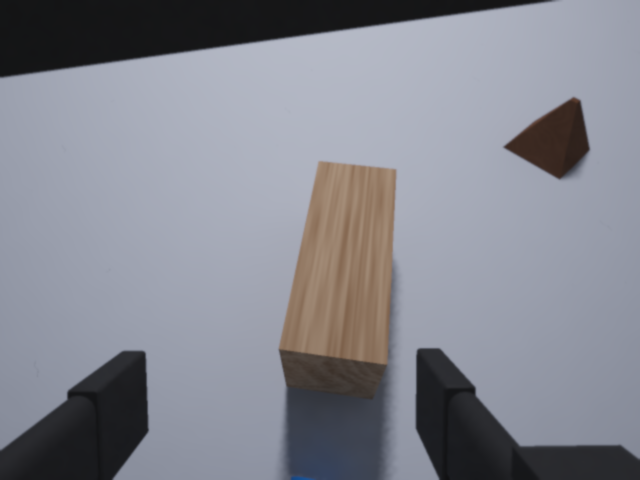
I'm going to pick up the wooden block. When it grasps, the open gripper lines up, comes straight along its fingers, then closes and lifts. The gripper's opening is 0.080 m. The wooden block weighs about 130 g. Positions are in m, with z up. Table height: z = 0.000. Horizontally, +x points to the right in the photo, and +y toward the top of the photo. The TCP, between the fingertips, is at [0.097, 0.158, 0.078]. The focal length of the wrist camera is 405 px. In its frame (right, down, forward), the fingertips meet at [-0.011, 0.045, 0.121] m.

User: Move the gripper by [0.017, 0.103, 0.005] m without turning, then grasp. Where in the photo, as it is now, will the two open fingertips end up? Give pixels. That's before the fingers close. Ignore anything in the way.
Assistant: [242, 147] and [423, 147]

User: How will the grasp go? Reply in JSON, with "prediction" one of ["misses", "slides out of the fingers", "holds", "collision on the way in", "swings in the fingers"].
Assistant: {"prediction": "misses"}

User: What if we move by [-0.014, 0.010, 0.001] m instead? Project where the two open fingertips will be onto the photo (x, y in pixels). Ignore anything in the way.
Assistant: [109, 355] and [367, 353]

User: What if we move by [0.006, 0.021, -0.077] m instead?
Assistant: [225, 392] and [390, 390]

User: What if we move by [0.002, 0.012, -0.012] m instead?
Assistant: [176, 365] and [410, 363]
